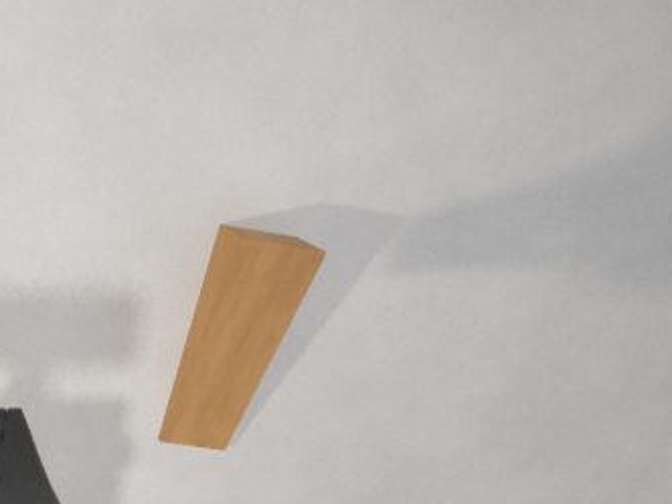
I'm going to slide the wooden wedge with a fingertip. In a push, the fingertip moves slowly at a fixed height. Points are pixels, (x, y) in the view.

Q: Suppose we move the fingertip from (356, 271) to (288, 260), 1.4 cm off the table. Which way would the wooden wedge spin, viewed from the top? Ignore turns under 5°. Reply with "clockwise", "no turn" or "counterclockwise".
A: counterclockwise
